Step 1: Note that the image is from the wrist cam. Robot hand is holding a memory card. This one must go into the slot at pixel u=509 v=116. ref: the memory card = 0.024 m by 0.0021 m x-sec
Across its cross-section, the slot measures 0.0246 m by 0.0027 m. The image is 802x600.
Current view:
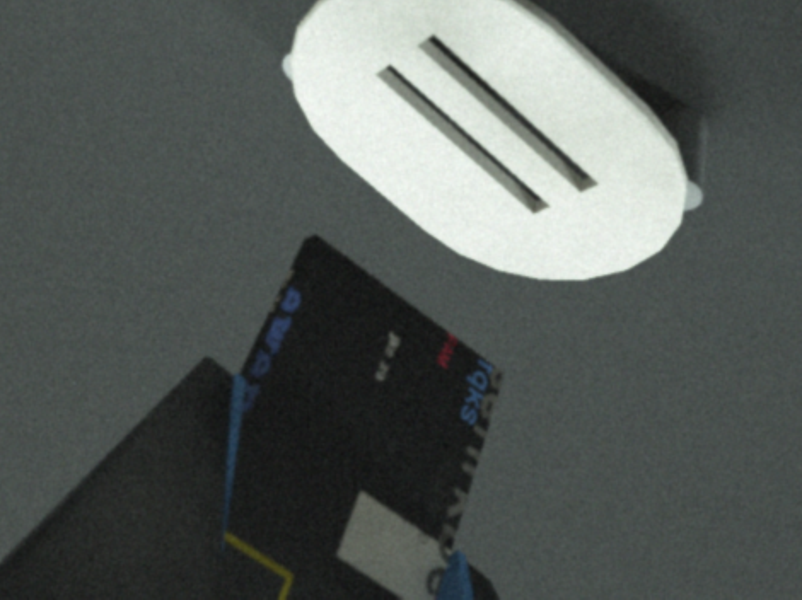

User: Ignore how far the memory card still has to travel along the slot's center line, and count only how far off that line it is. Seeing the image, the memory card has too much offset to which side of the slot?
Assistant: The left

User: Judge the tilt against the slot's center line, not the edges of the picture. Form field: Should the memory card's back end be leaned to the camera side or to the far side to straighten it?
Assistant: The back end should be leaned 10° to the camera side.

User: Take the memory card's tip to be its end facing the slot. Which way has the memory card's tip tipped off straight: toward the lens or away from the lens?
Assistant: Toward the lens, by 10°.

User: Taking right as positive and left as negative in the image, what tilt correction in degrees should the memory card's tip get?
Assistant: -3°

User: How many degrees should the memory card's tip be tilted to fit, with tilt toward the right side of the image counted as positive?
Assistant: -3°

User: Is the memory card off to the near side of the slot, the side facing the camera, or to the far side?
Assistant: far

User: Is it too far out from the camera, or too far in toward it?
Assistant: Too far out from the camera, 8.3 mm.

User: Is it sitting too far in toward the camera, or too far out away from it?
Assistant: Too far out away from it
